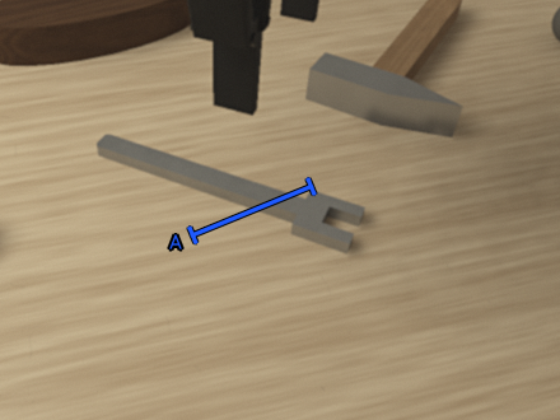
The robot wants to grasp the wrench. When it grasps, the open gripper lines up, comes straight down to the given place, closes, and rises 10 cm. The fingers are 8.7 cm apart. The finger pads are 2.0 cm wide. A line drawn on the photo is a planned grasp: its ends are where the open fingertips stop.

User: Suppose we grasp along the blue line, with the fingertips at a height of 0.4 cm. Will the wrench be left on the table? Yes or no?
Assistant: No
